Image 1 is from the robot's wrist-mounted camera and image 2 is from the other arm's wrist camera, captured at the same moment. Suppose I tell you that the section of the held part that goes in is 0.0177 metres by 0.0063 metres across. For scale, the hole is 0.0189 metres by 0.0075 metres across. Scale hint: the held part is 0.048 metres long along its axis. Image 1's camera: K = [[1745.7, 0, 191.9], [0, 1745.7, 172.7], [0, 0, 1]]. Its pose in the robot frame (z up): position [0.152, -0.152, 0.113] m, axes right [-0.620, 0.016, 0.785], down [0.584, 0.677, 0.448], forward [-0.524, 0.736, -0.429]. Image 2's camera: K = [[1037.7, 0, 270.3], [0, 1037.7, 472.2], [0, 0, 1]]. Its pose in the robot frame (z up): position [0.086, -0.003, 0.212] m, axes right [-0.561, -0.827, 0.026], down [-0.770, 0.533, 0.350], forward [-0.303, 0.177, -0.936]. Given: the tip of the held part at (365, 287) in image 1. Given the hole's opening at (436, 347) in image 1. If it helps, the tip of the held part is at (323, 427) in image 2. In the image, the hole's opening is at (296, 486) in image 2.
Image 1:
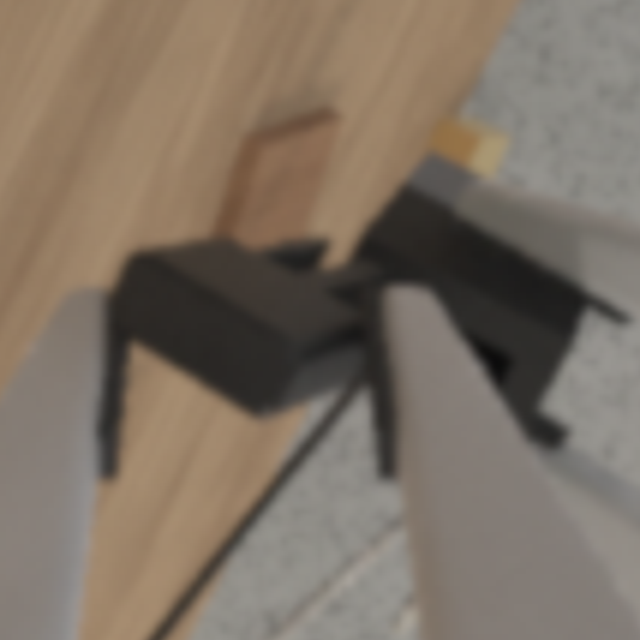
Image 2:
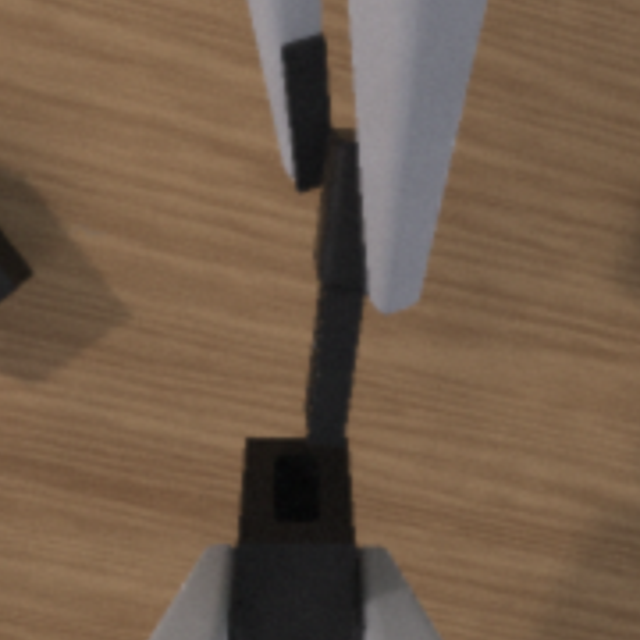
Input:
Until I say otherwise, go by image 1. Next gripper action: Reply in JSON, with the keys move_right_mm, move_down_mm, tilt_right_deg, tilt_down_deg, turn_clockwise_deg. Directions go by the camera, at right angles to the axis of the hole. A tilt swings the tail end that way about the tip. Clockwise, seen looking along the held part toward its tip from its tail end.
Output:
{"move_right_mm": 8.4, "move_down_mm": 8.4, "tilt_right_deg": 8, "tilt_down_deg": 10, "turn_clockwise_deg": 1}
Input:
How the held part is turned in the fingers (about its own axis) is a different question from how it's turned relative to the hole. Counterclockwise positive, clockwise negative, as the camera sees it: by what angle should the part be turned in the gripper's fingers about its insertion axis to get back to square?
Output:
27°
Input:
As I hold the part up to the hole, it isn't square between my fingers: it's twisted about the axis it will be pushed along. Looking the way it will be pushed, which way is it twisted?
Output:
Clockwise
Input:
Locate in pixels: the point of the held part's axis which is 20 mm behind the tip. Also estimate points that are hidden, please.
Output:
(303, 304)
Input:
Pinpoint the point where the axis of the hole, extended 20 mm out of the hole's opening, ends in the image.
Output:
(405, 403)
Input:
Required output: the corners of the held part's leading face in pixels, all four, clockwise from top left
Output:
(322, 234), (431, 297), (408, 341), (301, 277)
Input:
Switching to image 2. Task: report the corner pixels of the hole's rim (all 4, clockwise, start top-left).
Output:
(274, 453), (318, 454), (320, 522), (272, 521)
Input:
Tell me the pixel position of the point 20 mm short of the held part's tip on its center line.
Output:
(338, 313)
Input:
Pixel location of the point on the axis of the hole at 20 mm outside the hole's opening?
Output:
(297, 381)
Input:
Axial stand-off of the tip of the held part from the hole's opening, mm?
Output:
4.4 mm
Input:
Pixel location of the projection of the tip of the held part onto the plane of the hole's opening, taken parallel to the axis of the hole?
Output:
(322, 449)
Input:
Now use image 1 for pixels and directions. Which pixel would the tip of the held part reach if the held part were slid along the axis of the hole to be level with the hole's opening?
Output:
(372, 277)
